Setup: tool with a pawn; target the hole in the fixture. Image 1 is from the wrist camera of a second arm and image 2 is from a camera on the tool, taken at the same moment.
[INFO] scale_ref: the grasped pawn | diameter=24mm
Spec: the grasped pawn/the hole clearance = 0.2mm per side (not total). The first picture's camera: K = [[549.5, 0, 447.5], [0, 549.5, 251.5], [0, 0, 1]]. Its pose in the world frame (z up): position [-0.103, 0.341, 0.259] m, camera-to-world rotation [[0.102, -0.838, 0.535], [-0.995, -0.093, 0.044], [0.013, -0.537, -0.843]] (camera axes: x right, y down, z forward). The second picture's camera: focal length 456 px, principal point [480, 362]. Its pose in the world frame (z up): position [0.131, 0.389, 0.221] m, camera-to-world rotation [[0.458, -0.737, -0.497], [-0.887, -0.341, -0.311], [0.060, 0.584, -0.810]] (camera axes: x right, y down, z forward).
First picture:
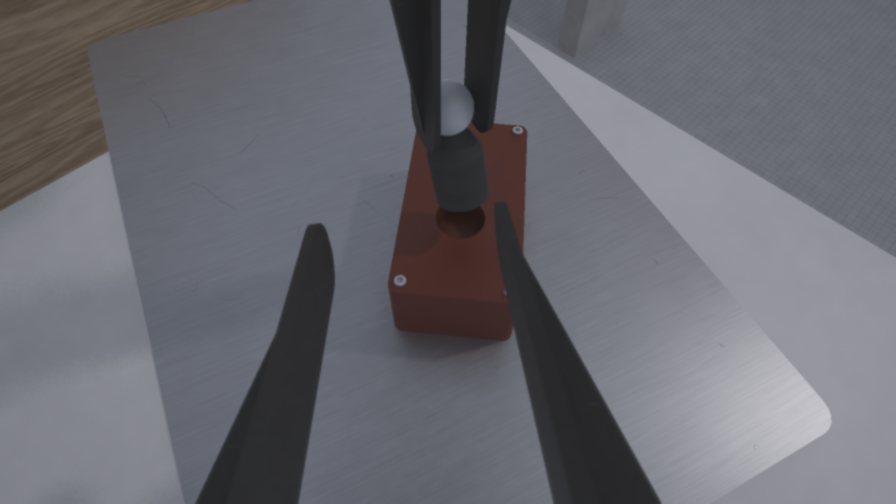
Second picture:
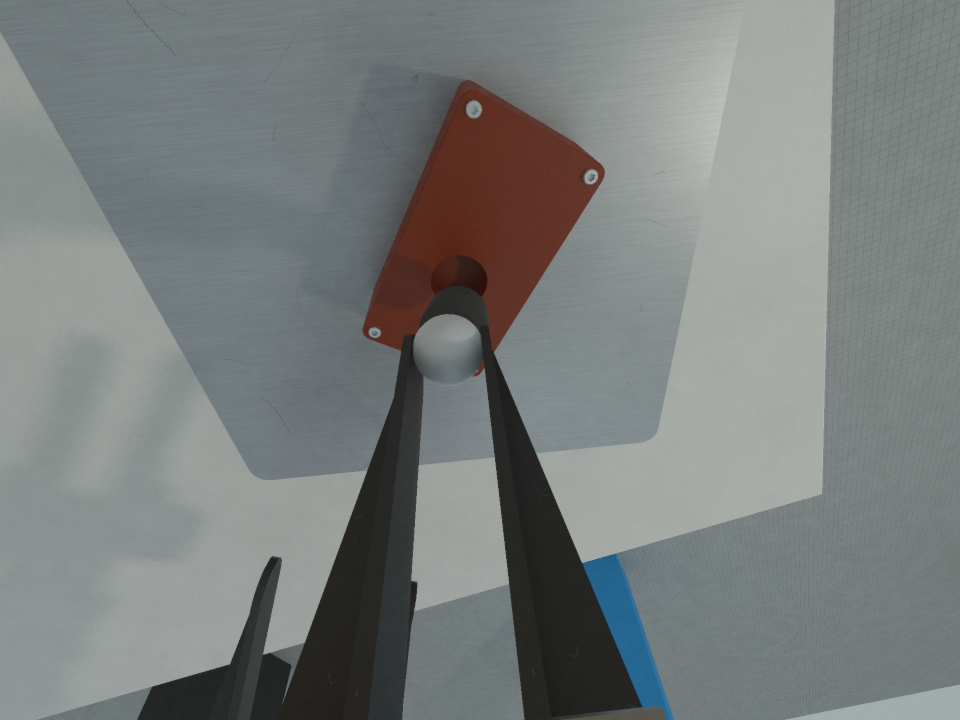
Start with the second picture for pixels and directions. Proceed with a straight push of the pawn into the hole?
Not yet. Tilt the pawn's back end 4 degrees right and 17 degrees away from the camera, pivoting on its leading end. Move the pawn 0.0011 m right and 0.0037 m towards the camera. Then slide it straight in.
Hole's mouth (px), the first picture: [460, 217]
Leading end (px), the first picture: [462, 195]
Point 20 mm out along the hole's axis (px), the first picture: [461, 192]
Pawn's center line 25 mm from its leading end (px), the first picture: [454, 148]
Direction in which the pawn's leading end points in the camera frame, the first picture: [0.16, 0.71, 0.68]
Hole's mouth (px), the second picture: [459, 282]
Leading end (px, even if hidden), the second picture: [457, 316]
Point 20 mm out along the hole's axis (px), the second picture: [460, 304]
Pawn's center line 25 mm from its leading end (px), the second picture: [453, 333]
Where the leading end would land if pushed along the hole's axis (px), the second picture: [456, 290]
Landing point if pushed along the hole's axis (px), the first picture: [461, 224]
